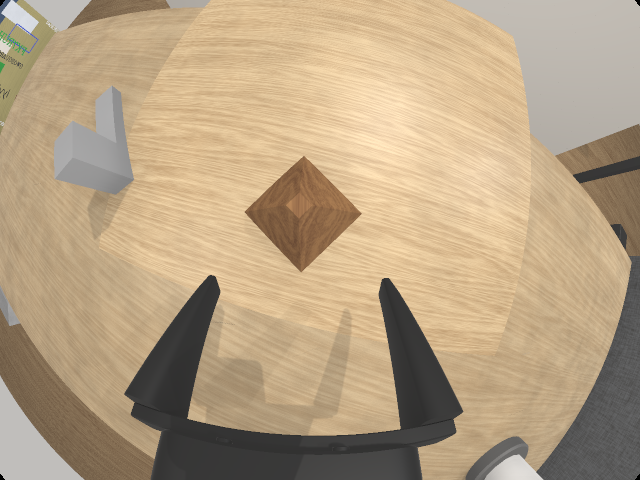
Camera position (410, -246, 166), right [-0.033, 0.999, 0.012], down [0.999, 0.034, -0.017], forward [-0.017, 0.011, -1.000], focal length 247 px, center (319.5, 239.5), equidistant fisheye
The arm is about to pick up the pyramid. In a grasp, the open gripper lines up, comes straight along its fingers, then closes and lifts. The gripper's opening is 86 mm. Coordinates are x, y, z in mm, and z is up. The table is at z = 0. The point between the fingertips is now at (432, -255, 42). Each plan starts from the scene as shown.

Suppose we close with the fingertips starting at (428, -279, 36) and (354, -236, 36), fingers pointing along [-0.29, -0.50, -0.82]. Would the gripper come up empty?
Yes

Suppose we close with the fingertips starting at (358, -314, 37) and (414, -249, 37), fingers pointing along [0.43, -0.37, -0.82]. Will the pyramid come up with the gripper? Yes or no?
No

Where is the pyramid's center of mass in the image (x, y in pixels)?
(301, 210)
